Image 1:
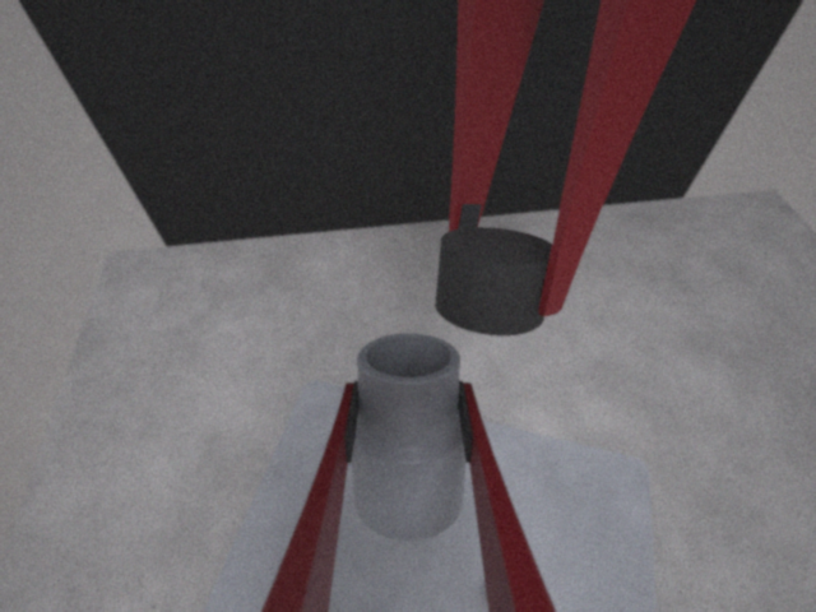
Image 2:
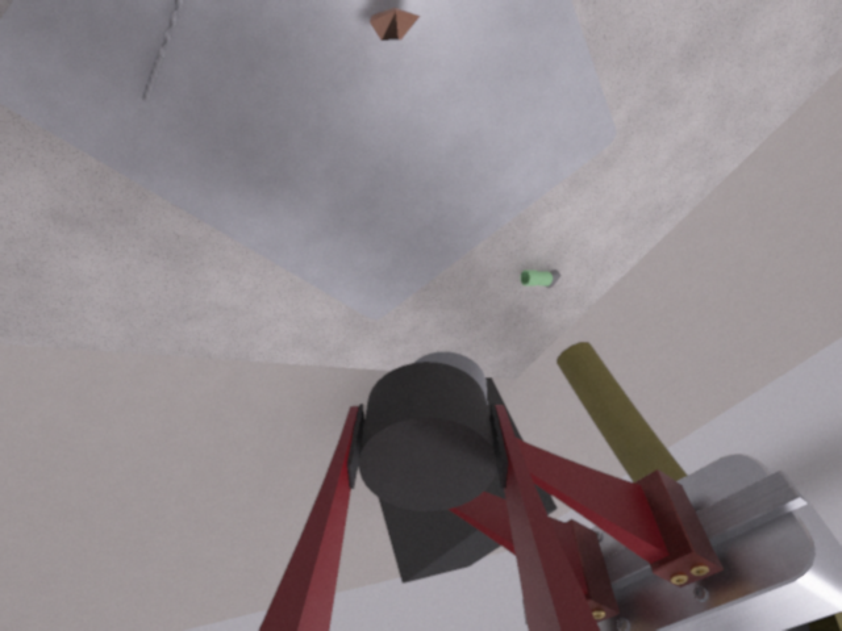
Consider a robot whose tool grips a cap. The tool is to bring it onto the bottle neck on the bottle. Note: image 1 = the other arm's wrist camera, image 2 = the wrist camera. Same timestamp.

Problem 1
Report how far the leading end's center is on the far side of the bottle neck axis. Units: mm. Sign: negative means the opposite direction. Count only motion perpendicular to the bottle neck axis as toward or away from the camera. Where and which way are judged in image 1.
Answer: 25.6
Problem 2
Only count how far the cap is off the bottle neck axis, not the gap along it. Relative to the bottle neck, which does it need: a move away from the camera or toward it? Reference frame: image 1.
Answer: toward
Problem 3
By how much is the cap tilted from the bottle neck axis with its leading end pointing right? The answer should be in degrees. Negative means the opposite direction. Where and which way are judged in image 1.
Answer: -3.5
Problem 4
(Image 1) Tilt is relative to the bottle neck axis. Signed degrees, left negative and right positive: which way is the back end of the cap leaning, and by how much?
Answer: +3.5°
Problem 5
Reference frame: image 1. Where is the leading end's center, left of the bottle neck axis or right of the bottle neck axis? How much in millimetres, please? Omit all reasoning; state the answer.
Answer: 21.2 mm right
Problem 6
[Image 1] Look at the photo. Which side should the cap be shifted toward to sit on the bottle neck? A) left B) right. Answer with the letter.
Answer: A
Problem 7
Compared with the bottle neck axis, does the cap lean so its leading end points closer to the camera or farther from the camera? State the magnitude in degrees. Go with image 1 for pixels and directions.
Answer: 3.2° farther
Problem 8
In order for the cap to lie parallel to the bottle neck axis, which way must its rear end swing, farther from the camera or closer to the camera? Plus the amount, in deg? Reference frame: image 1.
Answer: 3.2° farther
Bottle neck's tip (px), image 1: (408, 355)
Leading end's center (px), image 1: (488, 309)
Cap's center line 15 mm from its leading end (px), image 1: (495, 261)
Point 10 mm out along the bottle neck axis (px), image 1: (408, 318)
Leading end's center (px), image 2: (426, 408)
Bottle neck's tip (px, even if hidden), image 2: (439, 481)
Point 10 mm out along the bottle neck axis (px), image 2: (437, 509)
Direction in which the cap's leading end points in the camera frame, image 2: [0.00, -0.55, 0.84]
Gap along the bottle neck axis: 2.7 mm
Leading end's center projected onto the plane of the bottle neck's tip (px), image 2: (427, 401)
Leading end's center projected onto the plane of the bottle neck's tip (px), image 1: (488, 317)
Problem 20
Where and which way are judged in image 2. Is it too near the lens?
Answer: Yes
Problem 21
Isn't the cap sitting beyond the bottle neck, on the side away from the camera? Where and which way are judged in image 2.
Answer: No
